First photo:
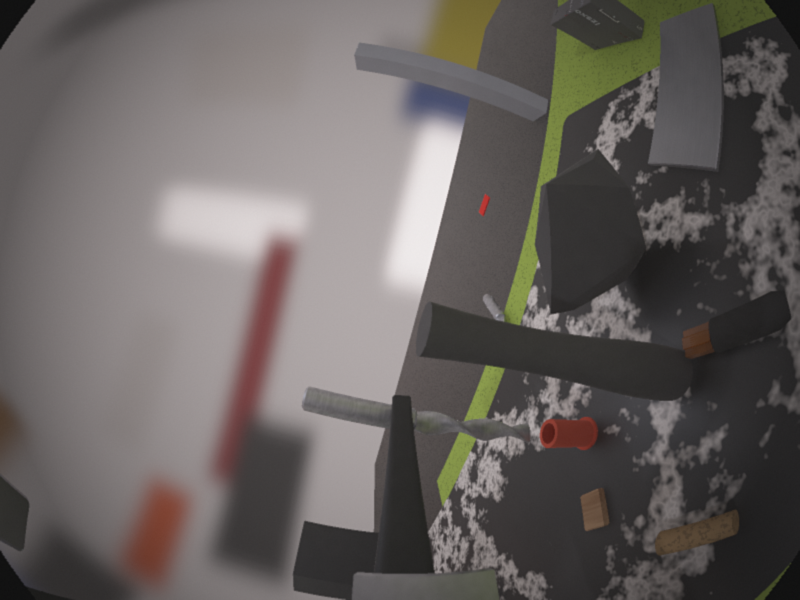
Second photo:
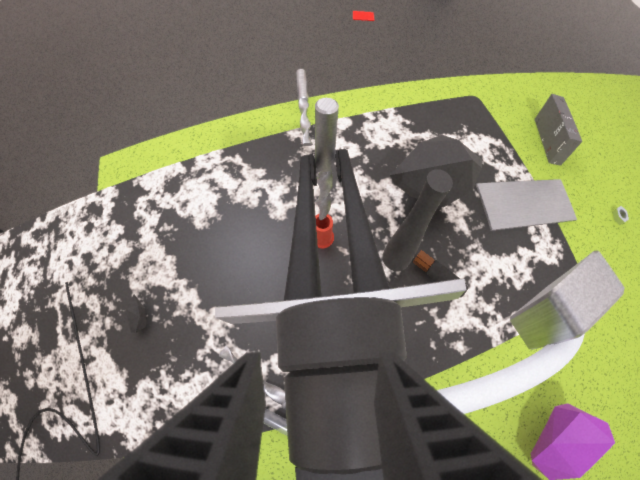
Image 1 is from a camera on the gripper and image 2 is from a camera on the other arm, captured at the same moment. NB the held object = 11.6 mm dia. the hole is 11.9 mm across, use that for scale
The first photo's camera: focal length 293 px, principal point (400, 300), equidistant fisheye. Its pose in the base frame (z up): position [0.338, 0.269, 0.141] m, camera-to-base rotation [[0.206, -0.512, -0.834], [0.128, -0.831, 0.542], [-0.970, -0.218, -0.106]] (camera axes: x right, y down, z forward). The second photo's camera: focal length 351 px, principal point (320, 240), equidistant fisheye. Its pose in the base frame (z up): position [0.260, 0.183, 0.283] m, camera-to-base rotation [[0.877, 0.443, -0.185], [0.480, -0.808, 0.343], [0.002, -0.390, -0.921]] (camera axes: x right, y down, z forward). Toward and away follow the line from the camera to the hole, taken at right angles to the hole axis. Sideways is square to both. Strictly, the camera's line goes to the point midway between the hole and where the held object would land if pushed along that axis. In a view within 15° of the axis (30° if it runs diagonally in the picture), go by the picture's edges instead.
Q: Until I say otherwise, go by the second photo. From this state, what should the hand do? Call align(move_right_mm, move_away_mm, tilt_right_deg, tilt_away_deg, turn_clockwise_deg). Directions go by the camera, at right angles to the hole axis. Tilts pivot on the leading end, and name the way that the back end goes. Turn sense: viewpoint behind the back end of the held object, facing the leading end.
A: align(0.0, 0.0, 0, -1, 0)
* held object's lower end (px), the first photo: (527, 432)
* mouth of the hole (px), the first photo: (548, 433)
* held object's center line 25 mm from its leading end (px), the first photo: (487, 429)
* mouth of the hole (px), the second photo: (322, 222)
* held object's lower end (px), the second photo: (322, 213)
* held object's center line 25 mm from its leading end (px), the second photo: (323, 197)
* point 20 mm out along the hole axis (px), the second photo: (323, 210)
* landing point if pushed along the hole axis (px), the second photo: (322, 222)
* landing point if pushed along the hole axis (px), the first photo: (548, 433)
